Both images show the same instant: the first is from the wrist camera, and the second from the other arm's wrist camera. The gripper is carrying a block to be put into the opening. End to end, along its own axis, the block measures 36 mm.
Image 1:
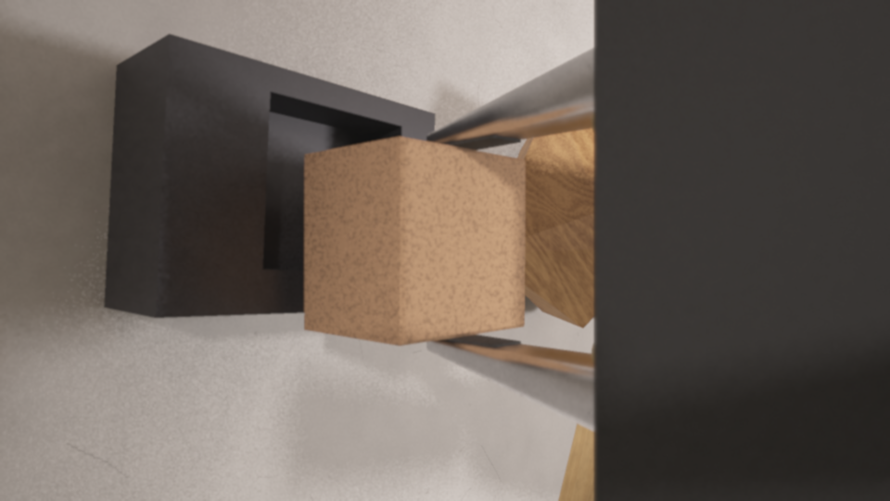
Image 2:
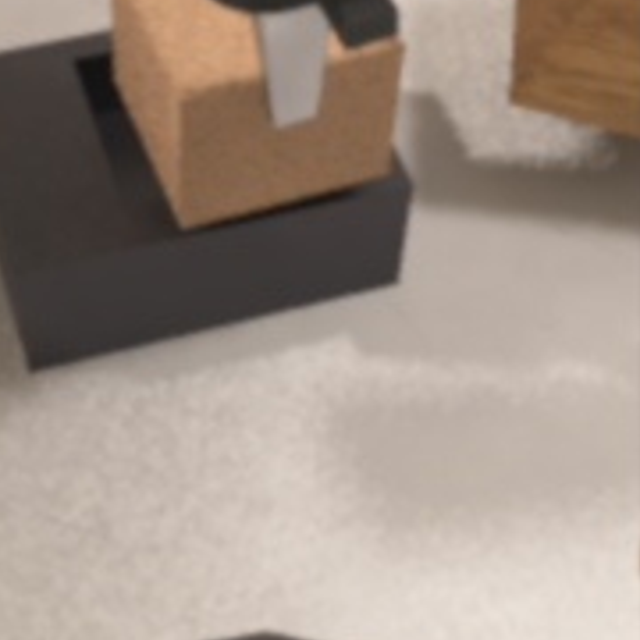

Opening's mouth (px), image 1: [339, 190]
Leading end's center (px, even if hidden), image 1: [370, 242]
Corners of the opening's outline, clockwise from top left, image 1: [270, 91], [402, 126], [396, 272], [262, 269]
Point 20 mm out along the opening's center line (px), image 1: [389, 185]
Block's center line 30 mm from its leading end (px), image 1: [453, 242]
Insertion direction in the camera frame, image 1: [-0.72, 0.00, 0.69]
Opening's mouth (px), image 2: [198, 108]
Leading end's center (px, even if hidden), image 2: [248, 128]
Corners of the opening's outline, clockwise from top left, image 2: [71, 59], [265, 19], [331, 160], [124, 206]
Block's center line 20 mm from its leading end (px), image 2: [250, 54]
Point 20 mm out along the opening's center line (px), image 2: [198, 36]
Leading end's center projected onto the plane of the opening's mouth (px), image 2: [247, 148]
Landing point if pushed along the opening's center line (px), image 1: [356, 243]

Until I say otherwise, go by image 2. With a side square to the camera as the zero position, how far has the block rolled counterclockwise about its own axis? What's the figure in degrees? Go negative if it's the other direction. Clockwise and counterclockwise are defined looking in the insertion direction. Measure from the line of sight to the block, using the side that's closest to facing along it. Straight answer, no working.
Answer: +22

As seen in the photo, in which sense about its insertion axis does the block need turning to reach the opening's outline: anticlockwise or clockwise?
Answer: clockwise

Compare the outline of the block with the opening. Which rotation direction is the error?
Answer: Counterclockwise

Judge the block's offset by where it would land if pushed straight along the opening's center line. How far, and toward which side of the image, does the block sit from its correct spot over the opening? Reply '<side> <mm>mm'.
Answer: right 10.2mm

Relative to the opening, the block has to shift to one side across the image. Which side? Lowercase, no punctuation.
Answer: left

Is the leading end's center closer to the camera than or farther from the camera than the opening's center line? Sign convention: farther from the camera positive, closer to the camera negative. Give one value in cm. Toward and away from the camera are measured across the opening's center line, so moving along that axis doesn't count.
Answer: -1.10

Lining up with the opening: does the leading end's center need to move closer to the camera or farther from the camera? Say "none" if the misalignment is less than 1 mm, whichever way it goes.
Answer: Farther

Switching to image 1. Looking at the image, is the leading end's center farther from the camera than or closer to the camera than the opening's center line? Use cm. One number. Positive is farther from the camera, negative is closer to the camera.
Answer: +0.45

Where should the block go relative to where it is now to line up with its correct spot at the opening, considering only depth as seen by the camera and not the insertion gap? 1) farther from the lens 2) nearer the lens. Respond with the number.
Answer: 2
